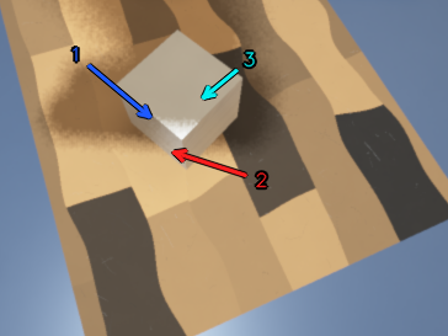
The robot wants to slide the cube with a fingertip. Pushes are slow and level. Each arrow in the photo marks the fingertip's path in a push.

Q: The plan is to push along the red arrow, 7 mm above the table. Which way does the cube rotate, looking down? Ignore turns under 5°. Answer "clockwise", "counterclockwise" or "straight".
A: clockwise
